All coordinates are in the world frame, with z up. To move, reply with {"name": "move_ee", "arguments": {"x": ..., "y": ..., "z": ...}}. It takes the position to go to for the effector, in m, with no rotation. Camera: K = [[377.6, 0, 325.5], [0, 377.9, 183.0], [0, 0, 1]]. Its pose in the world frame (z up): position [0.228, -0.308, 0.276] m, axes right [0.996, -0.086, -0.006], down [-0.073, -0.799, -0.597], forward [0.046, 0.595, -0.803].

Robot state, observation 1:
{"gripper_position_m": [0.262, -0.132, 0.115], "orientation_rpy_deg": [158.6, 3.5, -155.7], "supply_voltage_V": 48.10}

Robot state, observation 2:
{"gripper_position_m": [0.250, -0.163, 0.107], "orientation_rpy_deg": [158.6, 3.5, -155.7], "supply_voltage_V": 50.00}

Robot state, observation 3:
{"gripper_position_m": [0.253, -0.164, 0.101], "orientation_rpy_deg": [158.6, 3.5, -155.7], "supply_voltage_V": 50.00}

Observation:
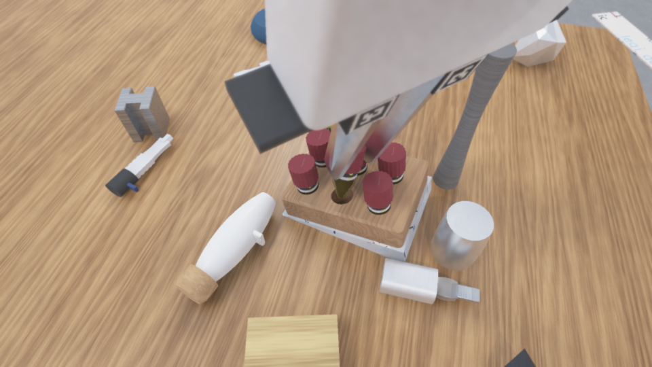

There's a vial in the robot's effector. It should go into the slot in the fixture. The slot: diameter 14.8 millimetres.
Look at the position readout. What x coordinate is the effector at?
0.253
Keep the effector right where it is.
{"name": "move_ee", "arguments": {"x": 0.253, "y": -0.164, "z": 0.101}}
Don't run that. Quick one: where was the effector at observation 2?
[0.250, -0.163, 0.107]
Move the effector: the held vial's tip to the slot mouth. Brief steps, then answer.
Now at [0.253, -0.164, 0.101]
Move by [0.002, 0.003, -0.003]
x: 0.253 + 0.002 = 0.255
y: -0.164 + 0.003 = -0.161
z: 0.101 - 0.003 = 0.098
Answer: {"name": "move_ee", "arguments": {"x": 0.255, "y": -0.161, "z": 0.098}}
